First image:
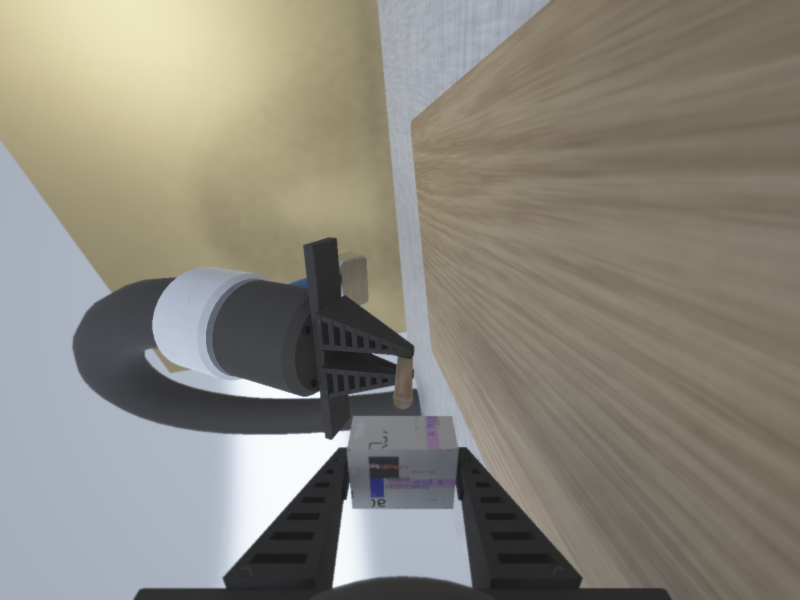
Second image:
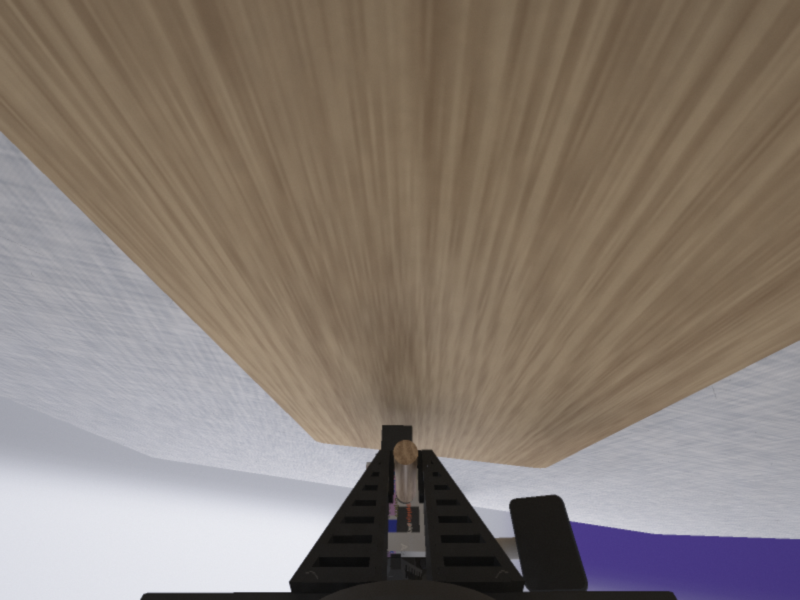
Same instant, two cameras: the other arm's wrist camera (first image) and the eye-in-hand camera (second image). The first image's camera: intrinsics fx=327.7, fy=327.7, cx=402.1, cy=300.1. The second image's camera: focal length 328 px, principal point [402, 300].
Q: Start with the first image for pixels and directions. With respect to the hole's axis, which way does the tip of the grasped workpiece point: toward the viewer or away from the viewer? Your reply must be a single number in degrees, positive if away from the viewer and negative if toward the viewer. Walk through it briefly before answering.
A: Tip at [402, 401]
30 mm back along its center line: [404, 364]
If it were straight, that would be at [402, 363]
The difference has a component of 1.3 px away from the viewer
At about 1.58 px/mm, that's 1.3 / 1.58 = 0.8 mm
Its back end leans asin(0.8 / 30) = 2° that way, so its tip points toward the viewer
Final answer: -2

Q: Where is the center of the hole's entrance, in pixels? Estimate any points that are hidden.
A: [413, 435]

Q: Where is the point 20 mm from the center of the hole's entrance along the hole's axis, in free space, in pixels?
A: [412, 400]

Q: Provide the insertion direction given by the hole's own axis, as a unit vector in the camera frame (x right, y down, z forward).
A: [0.00, 0.39, -0.92]

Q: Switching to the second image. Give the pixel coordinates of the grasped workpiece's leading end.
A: [406, 491]

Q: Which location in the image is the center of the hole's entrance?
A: [405, 493]

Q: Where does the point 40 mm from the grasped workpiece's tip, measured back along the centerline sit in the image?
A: [405, 455]

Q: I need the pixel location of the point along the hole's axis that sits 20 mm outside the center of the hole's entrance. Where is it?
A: [406, 480]

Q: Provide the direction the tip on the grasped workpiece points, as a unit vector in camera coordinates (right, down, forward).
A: [0.01, 0.73, 0.69]

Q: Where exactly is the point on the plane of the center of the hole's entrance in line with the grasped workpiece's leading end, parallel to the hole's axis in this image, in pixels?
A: [405, 503]

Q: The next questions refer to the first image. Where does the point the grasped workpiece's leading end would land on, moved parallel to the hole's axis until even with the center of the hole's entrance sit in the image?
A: [402, 435]

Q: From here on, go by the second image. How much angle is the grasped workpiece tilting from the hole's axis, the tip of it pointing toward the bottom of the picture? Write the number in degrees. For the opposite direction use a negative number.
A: 2
